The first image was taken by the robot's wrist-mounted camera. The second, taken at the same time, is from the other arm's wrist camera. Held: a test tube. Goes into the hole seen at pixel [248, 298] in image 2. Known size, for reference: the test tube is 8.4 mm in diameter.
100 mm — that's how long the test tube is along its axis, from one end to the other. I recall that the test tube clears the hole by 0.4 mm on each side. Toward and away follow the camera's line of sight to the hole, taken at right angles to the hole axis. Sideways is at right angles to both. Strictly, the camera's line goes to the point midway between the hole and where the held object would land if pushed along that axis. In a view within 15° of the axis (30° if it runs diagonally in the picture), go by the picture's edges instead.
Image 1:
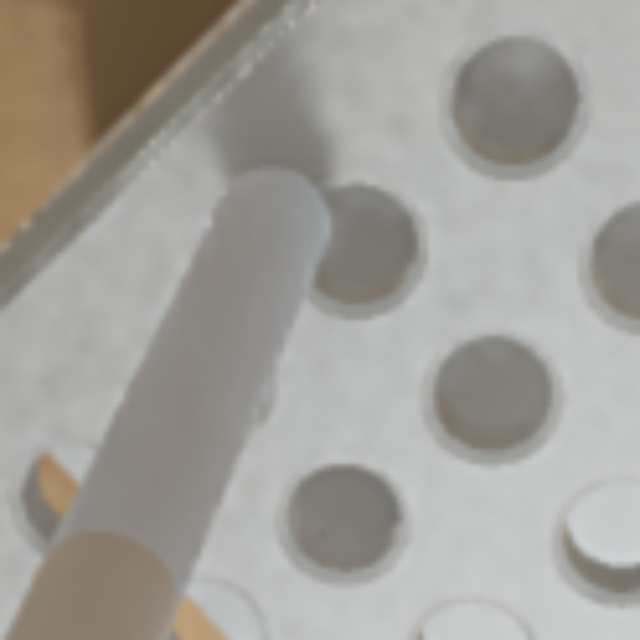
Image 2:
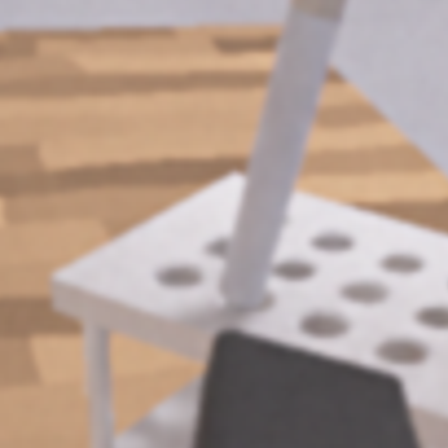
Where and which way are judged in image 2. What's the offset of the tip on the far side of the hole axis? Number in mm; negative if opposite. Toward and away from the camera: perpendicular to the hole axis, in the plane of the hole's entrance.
-6
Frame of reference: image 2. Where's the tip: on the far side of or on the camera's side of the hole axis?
camera's side
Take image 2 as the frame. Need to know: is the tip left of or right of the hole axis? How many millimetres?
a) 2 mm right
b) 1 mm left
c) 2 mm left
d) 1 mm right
c
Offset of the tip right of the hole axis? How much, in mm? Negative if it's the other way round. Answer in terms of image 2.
-2
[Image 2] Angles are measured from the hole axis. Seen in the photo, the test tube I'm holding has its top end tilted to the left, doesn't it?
No
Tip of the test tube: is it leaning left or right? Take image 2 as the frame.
Left.
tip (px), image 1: (276, 216)
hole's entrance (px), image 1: (355, 248)
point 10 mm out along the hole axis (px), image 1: (339, 284)
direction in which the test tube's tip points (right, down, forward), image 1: [0.25, -0.63, 0.73]
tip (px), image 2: (239, 296)
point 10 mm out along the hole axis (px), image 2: (250, 247)
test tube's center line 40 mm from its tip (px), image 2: (298, 73)
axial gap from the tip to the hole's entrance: 4 mm
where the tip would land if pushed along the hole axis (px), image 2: (239, 313)
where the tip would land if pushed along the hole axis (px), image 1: (283, 204)
